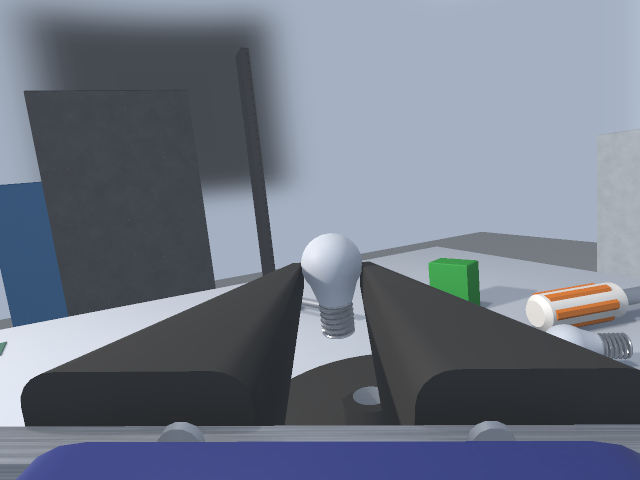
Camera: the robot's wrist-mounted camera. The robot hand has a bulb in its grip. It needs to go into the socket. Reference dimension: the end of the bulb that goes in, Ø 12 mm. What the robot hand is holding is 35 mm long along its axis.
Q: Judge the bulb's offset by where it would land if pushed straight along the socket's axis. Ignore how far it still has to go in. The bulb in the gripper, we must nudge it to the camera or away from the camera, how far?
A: Away from the camera, 1.3 mm.

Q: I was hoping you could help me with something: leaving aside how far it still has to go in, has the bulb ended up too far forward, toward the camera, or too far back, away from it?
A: forward

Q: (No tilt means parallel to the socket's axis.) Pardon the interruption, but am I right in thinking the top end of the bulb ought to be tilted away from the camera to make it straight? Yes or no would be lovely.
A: Yes

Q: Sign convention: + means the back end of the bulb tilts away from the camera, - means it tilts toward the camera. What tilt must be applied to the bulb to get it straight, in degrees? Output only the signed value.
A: +5

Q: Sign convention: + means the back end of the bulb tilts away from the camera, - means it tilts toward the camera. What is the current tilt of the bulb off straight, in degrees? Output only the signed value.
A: -5

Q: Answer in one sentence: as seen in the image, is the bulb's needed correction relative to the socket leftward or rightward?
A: Its needed correction is rightward.
